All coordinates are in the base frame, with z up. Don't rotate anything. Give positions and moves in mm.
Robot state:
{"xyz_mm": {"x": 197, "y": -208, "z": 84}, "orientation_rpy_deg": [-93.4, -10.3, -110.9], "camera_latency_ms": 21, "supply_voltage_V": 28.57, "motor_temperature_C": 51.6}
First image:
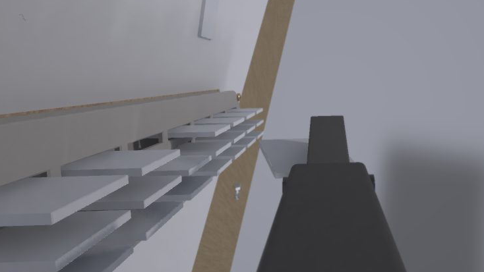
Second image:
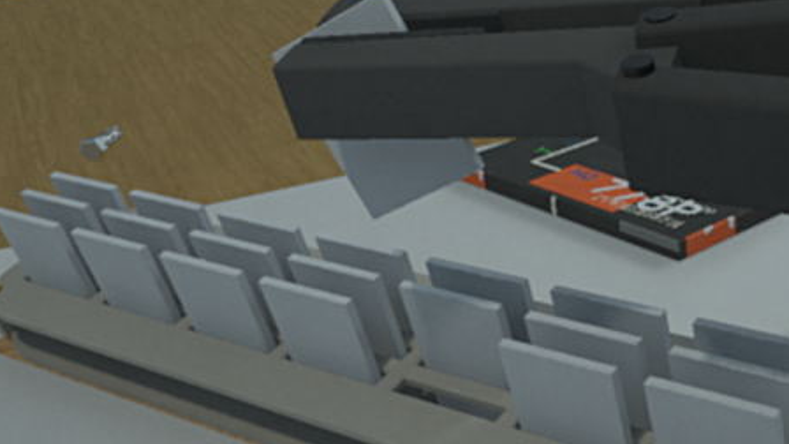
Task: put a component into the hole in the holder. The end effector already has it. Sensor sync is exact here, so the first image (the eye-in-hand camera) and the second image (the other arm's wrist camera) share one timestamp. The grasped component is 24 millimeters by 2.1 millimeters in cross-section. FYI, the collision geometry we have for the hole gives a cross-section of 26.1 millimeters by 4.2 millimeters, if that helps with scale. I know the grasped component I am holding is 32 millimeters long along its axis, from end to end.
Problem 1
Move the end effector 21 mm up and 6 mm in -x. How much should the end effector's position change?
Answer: {"x": -6, "y": 0, "z": 21}
